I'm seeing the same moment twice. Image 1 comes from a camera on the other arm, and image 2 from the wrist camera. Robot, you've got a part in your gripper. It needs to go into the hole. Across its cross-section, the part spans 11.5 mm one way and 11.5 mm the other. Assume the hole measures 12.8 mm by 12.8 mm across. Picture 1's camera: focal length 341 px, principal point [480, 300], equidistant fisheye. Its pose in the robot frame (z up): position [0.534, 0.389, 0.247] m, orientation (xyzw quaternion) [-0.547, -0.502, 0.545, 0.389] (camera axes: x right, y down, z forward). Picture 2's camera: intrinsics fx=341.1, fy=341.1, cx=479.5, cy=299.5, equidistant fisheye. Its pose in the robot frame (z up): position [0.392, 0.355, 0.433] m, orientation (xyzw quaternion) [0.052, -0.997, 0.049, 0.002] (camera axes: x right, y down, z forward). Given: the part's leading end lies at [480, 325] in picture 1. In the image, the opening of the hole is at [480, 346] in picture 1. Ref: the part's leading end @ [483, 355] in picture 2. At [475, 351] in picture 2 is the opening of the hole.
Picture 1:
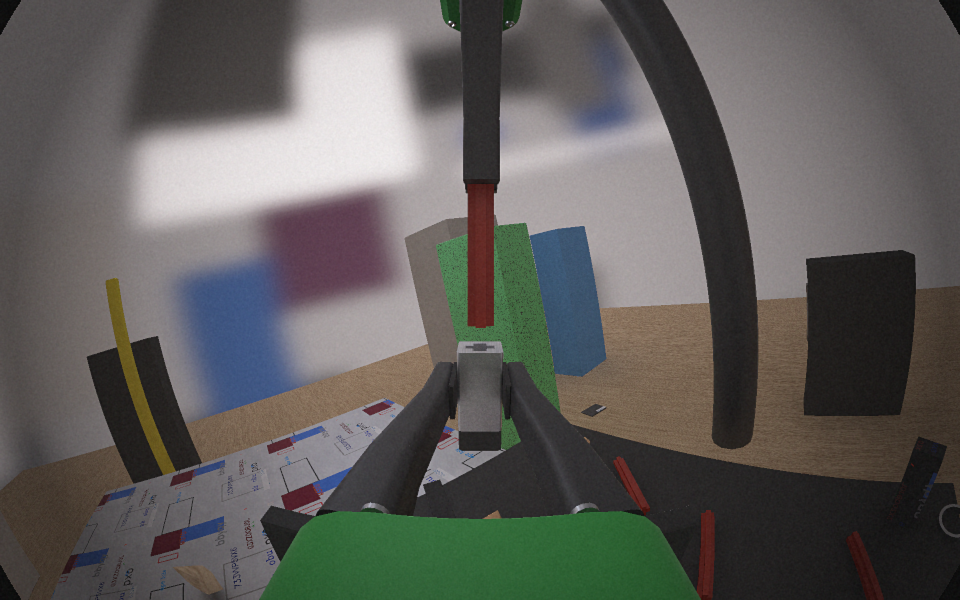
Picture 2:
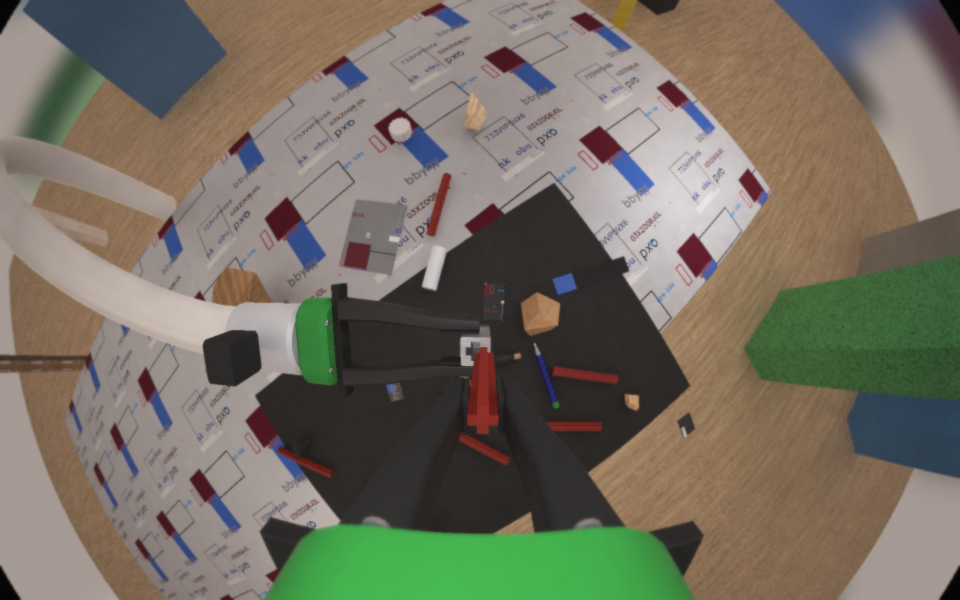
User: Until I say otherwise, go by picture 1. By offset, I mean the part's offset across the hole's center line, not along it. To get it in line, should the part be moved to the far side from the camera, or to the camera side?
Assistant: To the camera side, 5.5 mm.
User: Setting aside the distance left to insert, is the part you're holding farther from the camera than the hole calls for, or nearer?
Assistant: Farther
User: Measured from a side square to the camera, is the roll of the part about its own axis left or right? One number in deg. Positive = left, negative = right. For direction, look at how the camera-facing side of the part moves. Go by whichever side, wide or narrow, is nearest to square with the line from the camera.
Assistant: 0
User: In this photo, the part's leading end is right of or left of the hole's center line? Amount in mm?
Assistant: 0.3 mm right
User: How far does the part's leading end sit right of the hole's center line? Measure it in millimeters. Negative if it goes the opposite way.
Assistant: 0.3
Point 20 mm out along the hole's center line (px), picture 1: [480, 301]
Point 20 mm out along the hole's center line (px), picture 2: [474, 360]
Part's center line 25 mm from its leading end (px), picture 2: [483, 367]
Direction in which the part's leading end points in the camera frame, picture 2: [0.02, -0.11, 0.99]
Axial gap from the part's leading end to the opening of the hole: 8.5 mm
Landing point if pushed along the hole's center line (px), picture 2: [483, 352]
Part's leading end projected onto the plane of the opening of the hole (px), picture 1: [480, 343]
